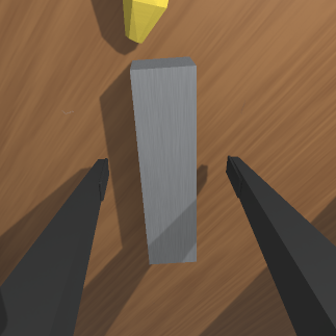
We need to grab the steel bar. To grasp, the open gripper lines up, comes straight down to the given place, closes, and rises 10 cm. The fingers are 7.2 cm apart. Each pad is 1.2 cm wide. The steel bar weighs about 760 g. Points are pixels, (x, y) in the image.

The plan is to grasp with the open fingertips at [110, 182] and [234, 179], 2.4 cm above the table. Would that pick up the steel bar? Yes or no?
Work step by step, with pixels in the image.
Way in: clear.
Between the pads: nothing. They close 0.2 cm short of it.
Answer: No
